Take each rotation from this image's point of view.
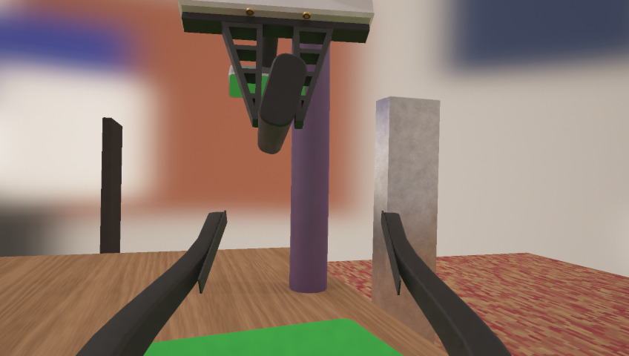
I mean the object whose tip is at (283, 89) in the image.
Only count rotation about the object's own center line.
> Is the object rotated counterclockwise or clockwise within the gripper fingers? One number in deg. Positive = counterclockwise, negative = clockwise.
-15.2
